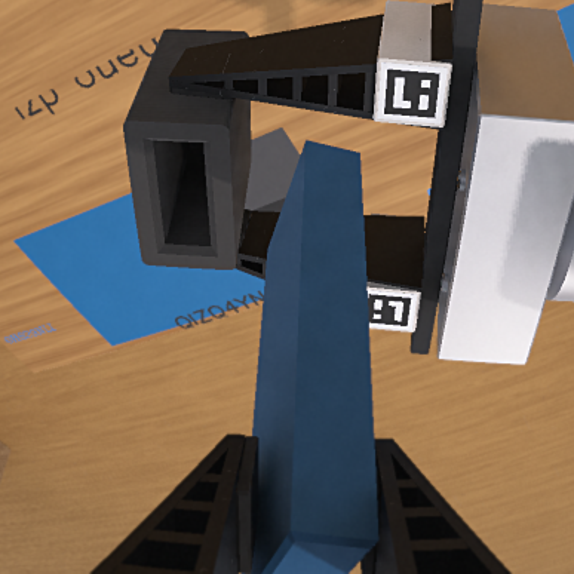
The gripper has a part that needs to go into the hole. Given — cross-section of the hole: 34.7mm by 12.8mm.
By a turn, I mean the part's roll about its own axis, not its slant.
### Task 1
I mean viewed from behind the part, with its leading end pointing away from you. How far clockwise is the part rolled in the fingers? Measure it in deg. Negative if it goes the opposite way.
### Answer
+15
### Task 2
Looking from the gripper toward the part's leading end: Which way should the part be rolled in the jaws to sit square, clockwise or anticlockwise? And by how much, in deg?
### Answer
15° anticlockwise
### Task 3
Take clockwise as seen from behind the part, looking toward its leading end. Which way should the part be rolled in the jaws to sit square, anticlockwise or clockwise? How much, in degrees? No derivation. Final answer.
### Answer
15° anticlockwise
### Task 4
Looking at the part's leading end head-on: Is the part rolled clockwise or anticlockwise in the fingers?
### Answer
Anticlockwise
